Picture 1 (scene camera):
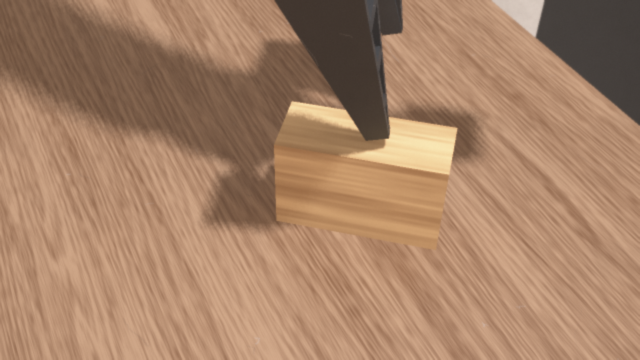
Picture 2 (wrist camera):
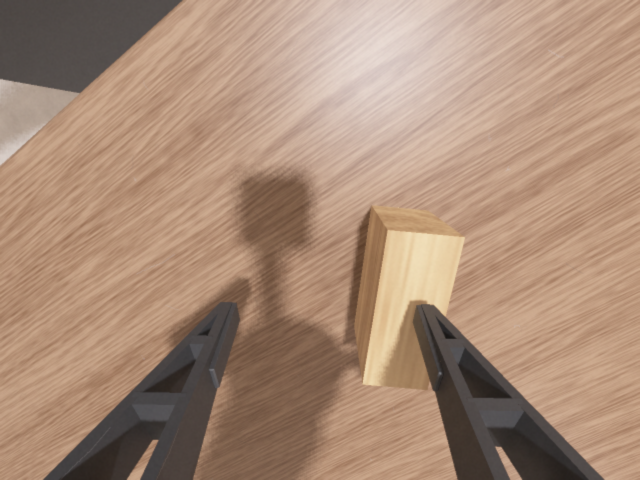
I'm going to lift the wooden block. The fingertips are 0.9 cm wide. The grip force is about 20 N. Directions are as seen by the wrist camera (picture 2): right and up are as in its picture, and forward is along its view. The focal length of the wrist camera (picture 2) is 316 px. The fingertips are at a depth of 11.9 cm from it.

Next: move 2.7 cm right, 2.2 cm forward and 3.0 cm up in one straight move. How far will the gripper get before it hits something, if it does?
About 0.6 cm

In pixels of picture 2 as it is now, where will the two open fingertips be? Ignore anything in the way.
[310, 233] and [459, 234]

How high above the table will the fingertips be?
1.8 cm
